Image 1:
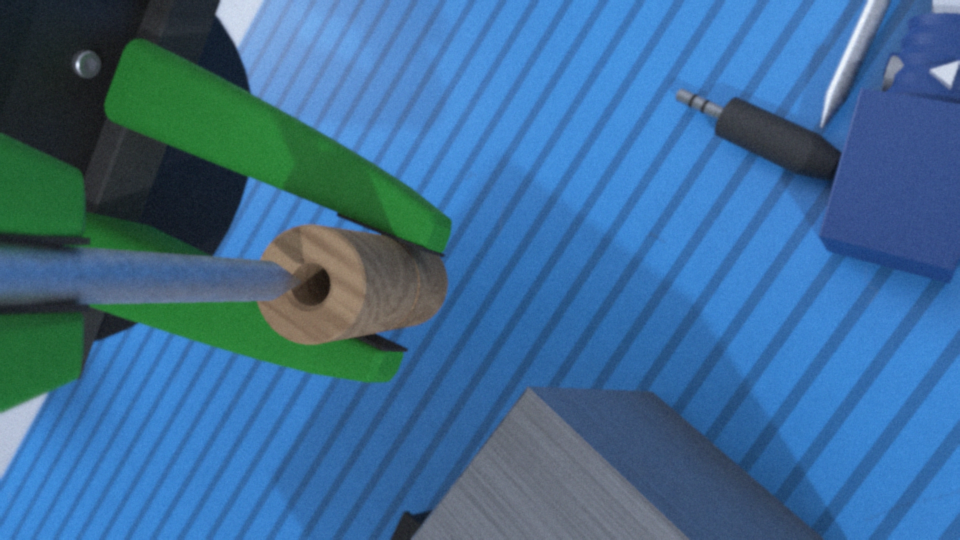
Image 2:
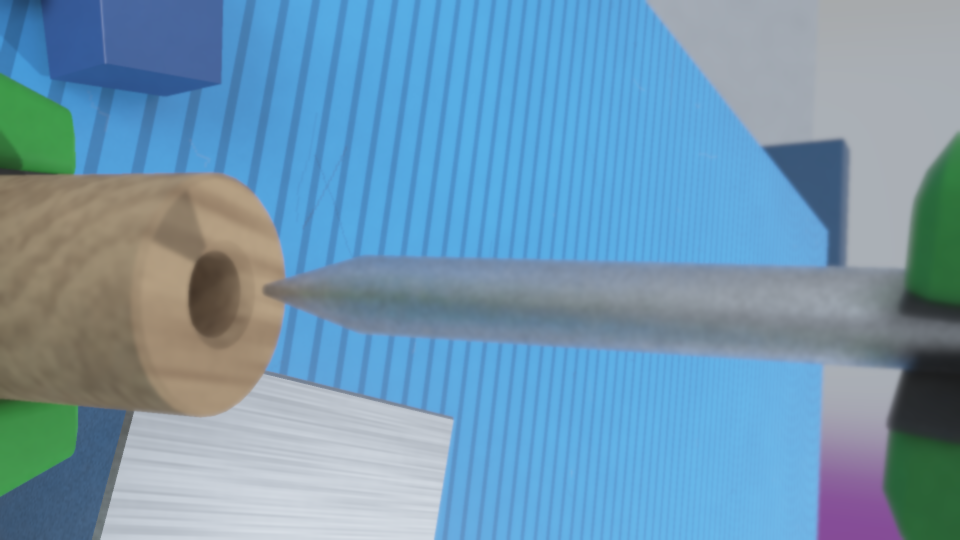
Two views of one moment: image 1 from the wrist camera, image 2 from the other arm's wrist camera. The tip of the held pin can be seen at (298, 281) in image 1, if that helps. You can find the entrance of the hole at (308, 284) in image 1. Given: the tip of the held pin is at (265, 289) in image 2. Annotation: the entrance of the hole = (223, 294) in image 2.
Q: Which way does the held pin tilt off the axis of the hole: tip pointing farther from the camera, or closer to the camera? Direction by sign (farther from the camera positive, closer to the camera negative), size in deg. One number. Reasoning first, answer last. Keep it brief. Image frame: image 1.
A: Tip at (298, 281)
30 mm back along its center line: (137, 277)
If it were straight, that would be at (153, 282)
The difference has a component of 16.3 px farther from the camera
At about 9.31 px/mm, that's 16.3 / 9.31 = 1.8 mm
Its rear end leans asin(1.8 / 30) = 3° that way, so its tip points closer to the camera
So: -3
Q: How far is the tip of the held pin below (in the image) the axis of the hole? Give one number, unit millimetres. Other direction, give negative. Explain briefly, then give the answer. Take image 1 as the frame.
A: Tip at (298, 281), hole at (308, 284)
Gap along the axis ≈ 3.3 mm
Pushed straight in, it lands at (309, 281)
Its miss has a component of 3.0 px up in the image
Scale that way ≈ 7.41 px/mm
Offset = 3.0 / 7.41 = 0.4 mm
So: -0.4
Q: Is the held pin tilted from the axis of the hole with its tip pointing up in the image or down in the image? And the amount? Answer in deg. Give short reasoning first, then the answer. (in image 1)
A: Tip at (298, 281)
30 mm back along its center line: (137, 277)
If it were straight, that would be at (153, 282)
The difference has a component of 5.8 px up in the image
At about 10.61 px/mm, that's 5.8 / 10.61 = 0.5 mm
Its rear end leans asin(0.5 / 30) = 1° that way, so its tip points down in the image
So: Down, 1 degree
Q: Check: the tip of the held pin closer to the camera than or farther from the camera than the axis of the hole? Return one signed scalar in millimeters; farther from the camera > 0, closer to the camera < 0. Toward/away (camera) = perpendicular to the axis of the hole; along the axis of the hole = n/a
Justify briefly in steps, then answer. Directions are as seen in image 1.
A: Image 1: tip at (298, 281), hole at (308, 284)
Image 2: tip at (265, 289), hole at (223, 294)
Let g be the gap along the axis, d the offset away from image 1's camera, and s the offset downward in image 1
s ≈ -0.4 mm
In image 1 it looks 1.3 mm out along the axis: 0.43 g + 0.9 d = 1.3
In image 2 it looks 2.6 mm out along the axis: 0.81 g - 0.53 d + 0.24 s = 2.6
Solving: g = 3.3 mm, d = -0.1 mm
So: -0.1
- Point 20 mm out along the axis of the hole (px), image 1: (228, 285)
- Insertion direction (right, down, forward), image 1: [0.23, 0.01, 0.97]
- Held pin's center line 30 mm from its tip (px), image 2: (744, 311)
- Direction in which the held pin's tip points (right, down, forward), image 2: [-0.93, -0.03, 0.36]
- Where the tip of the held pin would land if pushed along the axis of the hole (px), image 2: (223, 288)
